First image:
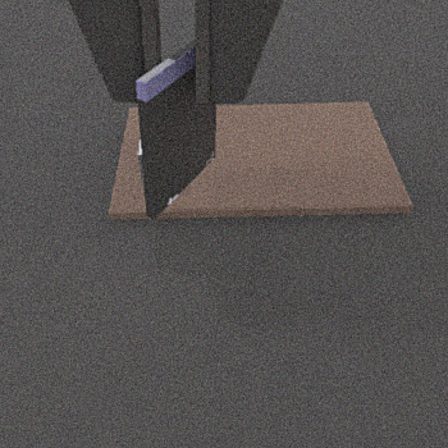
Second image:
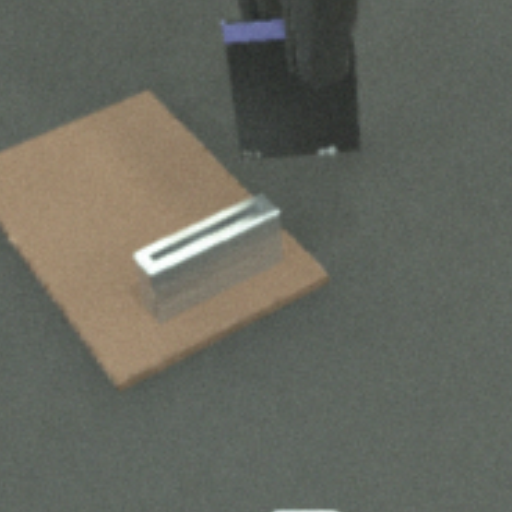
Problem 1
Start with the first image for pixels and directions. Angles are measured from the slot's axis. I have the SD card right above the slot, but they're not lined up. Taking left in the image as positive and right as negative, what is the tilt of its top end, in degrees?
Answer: -2°
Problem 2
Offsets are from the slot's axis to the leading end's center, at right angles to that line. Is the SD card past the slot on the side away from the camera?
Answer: No
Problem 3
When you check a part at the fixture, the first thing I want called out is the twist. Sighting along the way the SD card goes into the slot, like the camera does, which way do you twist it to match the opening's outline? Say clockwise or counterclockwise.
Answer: counterclockwise
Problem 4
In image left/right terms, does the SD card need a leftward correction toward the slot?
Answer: Yes
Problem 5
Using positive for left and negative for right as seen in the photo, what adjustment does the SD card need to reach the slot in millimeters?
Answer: +5.1 mm
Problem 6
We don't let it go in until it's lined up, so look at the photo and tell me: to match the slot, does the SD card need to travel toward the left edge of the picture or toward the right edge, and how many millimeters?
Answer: Toward the left edge, 5.1 mm
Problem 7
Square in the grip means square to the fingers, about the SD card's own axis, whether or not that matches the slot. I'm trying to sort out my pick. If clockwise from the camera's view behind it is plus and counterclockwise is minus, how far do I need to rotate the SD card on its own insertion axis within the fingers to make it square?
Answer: -32°
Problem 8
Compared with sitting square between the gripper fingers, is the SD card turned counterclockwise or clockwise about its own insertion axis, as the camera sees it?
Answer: Clockwise
